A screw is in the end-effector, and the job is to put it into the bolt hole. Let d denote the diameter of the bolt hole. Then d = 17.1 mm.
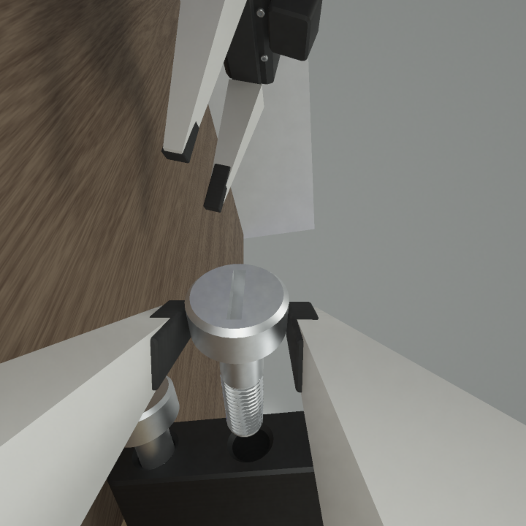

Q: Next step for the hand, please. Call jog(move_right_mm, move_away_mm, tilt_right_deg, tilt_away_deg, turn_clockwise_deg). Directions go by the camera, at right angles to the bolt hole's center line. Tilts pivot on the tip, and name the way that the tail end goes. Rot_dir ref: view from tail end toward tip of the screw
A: jog(0.3, 0.2, -4, 20, 0)
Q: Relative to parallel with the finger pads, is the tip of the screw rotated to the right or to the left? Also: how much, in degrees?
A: 0°
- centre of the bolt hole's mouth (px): (250, 440)
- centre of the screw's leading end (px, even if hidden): (244, 419)
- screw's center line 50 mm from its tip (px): (240, 347)
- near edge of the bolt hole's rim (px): (253, 457)
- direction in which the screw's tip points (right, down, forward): [0.00, 0.79, 0.61]
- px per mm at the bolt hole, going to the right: 2.3
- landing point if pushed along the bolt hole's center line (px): (249, 441)
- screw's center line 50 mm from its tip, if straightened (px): (223, 319)
